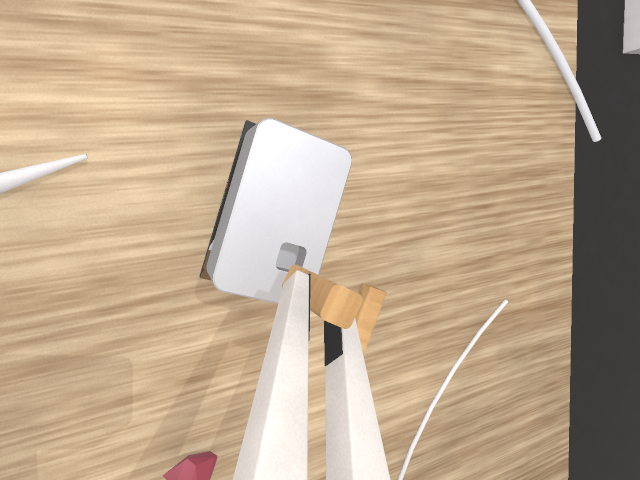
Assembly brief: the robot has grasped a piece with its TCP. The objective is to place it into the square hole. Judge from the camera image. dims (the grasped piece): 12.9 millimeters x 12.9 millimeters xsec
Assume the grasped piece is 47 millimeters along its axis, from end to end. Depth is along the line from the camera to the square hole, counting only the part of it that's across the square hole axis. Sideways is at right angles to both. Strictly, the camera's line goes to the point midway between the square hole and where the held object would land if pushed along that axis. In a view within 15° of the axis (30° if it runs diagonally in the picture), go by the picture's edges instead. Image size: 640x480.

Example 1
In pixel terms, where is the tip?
(298, 281)

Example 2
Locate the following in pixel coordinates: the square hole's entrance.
(291, 258)

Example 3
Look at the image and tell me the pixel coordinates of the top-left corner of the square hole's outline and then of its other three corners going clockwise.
(282, 241), (308, 248), (300, 275), (274, 268)

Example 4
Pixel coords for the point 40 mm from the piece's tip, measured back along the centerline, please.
(333, 302)

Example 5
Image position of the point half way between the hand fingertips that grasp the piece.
(317, 287)

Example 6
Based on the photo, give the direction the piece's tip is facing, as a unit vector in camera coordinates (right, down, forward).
[-0.36, -0.08, 0.93]

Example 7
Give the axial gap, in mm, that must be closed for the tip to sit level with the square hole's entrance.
13.6 mm

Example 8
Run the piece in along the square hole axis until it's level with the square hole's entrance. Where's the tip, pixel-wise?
(289, 275)

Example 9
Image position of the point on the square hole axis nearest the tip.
(300, 263)

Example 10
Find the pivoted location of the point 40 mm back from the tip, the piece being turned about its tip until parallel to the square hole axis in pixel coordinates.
(334, 306)

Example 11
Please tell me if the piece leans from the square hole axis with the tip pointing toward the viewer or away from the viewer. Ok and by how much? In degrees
away, 1 degree

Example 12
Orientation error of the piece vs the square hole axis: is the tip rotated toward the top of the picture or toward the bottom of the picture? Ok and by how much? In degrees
down, 1 degree

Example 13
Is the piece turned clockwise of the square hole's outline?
Yes.

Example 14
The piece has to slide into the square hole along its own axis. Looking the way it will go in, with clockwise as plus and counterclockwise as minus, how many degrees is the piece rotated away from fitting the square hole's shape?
+10°

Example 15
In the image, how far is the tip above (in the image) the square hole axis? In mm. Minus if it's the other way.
-7.5

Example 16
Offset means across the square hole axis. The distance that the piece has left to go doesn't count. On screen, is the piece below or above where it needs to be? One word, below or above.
below

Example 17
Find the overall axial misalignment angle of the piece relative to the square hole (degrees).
2 degrees
